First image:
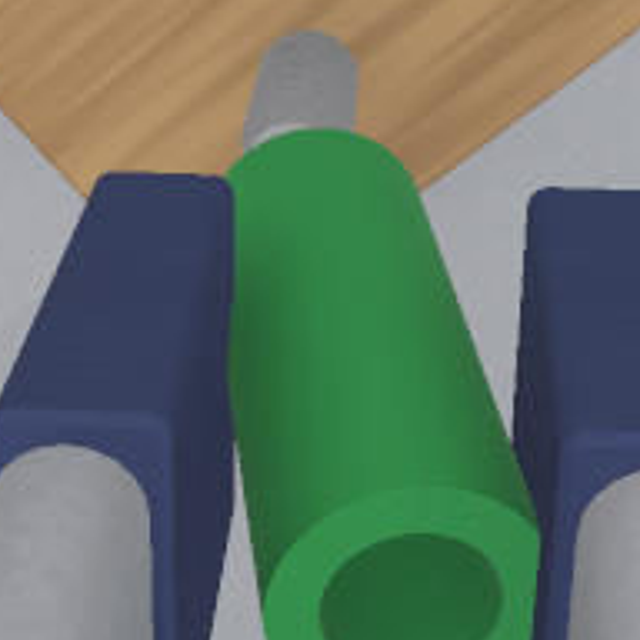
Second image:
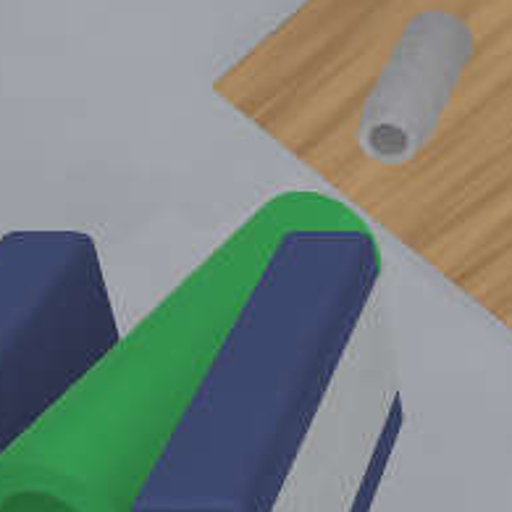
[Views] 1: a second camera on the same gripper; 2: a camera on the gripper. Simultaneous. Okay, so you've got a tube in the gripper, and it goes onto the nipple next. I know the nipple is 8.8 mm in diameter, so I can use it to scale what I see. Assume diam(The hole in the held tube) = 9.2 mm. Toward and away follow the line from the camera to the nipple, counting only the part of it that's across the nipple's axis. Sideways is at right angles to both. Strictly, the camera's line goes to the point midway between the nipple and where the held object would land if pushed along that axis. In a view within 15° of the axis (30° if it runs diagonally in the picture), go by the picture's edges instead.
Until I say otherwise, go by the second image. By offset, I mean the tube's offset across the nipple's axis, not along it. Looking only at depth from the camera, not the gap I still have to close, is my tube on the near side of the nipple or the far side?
It's on the far side.
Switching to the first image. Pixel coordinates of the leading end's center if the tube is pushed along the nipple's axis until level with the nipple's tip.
(326, 140)
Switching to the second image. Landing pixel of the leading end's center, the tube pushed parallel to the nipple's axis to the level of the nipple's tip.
(368, 154)
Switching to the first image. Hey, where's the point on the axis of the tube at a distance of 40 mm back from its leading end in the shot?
(410, 604)
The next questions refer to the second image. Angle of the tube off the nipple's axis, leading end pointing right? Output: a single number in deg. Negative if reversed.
+12
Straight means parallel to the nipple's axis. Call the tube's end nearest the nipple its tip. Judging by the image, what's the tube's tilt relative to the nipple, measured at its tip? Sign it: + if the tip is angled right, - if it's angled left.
12°
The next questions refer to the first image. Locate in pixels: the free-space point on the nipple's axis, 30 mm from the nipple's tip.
(261, 333)
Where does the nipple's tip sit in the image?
(292, 165)
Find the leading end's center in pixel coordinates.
(314, 224)
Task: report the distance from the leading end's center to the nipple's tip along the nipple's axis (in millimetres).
17.0 mm
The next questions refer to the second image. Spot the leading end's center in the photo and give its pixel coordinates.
(317, 251)
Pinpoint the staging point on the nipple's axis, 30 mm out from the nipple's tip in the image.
(293, 324)
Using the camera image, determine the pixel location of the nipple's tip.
(387, 139)
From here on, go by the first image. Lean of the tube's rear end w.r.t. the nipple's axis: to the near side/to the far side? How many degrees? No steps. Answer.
Far side, 5 degrees
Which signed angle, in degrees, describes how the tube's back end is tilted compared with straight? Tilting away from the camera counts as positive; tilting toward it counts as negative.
+5°
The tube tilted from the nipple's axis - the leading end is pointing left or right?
Left
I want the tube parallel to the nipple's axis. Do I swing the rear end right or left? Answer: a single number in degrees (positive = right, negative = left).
-11
